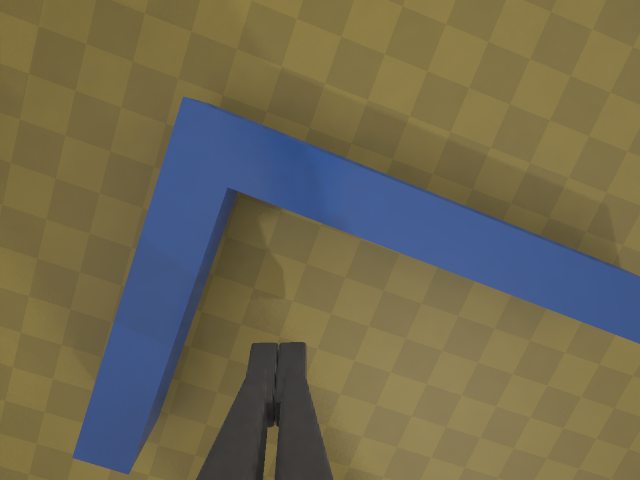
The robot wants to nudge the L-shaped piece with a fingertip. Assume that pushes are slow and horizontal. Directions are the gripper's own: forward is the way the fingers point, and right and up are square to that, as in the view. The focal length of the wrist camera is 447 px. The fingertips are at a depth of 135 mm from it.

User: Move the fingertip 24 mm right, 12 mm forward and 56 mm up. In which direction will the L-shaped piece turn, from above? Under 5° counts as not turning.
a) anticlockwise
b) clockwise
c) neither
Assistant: c

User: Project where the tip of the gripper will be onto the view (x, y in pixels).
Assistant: (362, 160)

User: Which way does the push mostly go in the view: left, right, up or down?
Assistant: up

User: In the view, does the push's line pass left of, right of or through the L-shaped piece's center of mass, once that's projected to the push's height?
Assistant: Through it
